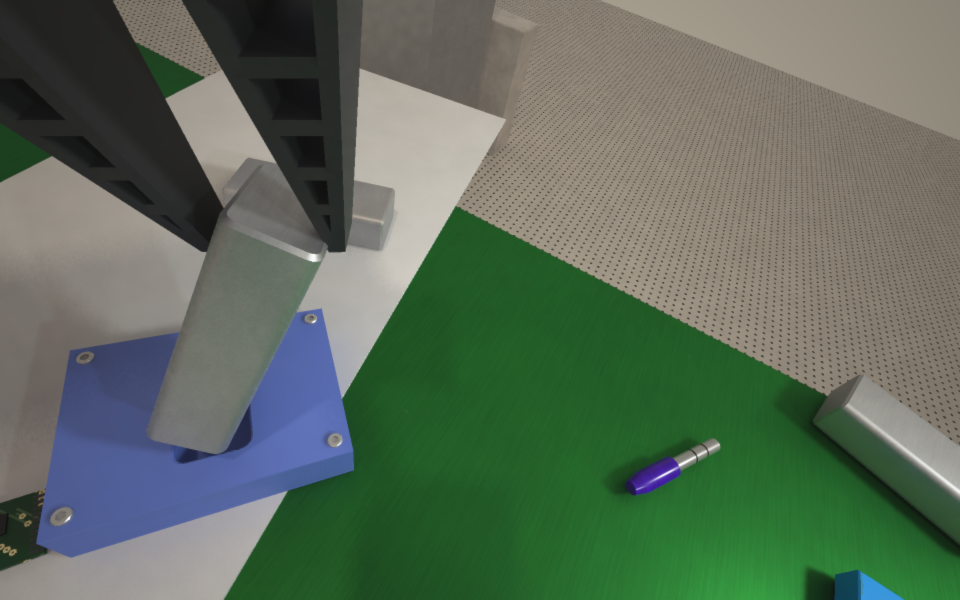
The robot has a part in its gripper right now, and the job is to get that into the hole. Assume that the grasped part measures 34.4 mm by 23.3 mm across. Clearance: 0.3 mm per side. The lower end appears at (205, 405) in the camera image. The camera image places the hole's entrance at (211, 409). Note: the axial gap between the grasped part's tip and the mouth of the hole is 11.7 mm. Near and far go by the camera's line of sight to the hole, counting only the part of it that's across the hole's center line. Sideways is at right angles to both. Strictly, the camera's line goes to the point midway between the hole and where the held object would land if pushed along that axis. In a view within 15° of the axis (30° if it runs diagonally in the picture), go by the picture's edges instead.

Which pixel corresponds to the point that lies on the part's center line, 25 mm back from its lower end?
(225, 358)
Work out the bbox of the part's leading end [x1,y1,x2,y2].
[147, 361, 251, 454]
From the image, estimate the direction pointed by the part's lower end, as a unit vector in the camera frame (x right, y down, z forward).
[-0.54, 0.70, 0.47]
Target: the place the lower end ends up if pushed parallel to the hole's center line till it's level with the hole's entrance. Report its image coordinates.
(213, 419)
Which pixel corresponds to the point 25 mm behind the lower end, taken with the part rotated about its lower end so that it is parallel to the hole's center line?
(183, 366)
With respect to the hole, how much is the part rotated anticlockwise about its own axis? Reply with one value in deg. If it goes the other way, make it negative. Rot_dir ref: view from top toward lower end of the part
-21
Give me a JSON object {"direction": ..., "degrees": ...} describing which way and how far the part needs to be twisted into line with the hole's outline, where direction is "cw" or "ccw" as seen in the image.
{"direction": "ccw", "degrees": 21}
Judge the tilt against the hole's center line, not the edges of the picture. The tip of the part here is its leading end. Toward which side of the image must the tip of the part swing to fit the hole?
Right
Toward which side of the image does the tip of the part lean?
Left
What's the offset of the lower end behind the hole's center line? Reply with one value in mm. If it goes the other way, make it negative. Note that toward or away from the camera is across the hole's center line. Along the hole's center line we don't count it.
-4.4
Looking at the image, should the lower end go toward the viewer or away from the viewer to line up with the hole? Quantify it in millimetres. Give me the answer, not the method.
Away, 4.4 mm
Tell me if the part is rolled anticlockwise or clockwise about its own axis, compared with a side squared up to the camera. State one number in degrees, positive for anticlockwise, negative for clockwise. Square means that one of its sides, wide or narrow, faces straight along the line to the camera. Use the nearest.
-2
